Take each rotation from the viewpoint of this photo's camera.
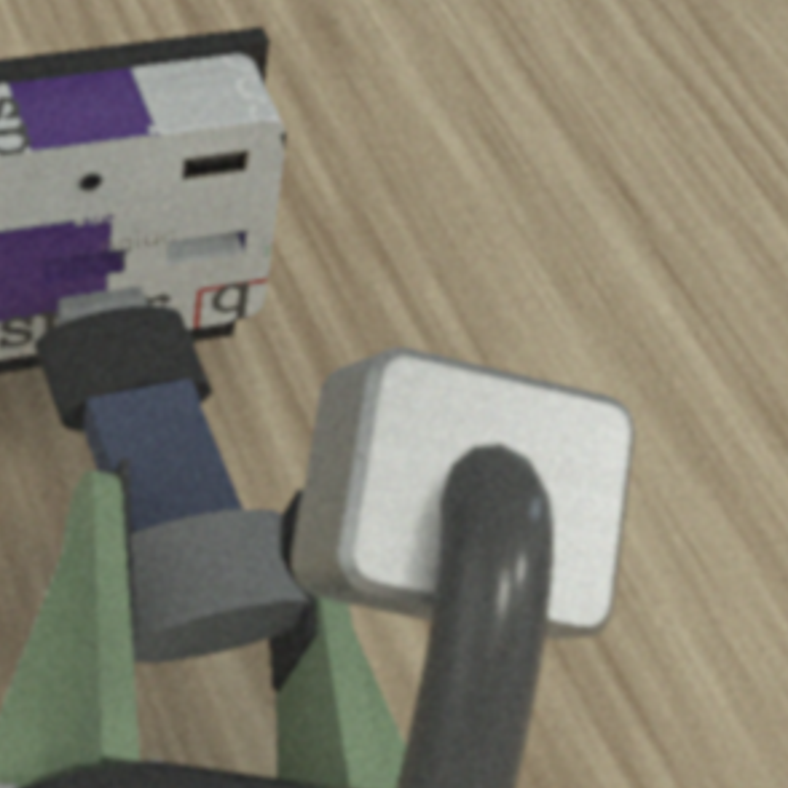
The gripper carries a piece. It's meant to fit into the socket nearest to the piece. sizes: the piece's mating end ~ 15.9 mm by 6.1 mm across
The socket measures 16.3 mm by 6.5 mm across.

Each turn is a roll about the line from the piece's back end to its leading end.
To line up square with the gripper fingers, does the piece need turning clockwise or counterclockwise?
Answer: clockwise
